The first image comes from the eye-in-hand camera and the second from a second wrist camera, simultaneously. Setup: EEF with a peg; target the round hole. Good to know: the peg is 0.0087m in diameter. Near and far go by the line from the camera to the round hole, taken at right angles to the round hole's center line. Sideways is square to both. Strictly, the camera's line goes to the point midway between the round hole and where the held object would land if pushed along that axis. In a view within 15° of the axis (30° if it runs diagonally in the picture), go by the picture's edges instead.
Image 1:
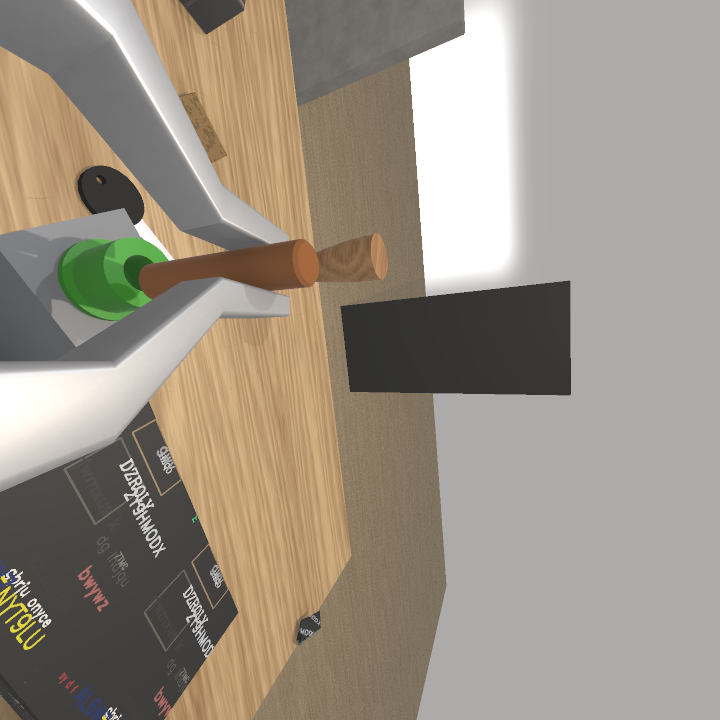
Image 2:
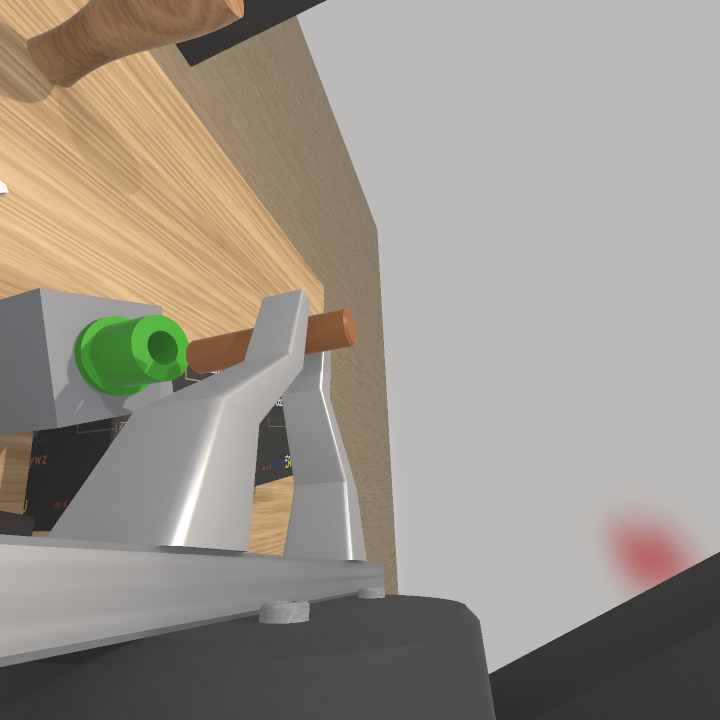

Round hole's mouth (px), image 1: x=142, y=273
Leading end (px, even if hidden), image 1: x=155, y=283
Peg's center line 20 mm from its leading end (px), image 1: x=220, y=274
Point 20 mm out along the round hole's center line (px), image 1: x=198, y=260
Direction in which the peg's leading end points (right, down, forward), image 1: [-0.92, 0.00, 0.39]
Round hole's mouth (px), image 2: x=163, y=347
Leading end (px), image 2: x=196, y=357
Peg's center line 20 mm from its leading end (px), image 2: x=266, y=343
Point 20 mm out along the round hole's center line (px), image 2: x=229, y=335
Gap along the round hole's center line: 7.9 mm
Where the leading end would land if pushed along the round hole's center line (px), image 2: x=172, y=361
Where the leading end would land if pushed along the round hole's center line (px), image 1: x=134, y=287

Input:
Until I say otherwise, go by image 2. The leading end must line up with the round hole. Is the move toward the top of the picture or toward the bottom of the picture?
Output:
Up

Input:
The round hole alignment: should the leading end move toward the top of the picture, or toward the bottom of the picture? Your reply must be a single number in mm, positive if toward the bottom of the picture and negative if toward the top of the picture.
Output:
-3.9

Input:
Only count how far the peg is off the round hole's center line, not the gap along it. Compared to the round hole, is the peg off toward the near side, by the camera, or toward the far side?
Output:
Toward the far side, 1.6 mm.

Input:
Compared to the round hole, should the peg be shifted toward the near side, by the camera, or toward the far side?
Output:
Toward the near side, 1.6 mm.

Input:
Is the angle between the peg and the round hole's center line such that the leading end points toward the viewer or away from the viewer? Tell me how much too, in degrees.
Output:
3° toward

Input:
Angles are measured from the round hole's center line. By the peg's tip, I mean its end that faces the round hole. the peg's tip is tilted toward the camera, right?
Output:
yes

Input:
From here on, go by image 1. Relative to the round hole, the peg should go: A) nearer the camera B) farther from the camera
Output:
B

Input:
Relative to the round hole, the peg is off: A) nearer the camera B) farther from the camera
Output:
A

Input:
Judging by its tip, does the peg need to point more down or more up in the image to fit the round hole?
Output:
down

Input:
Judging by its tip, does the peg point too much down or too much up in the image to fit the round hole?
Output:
up
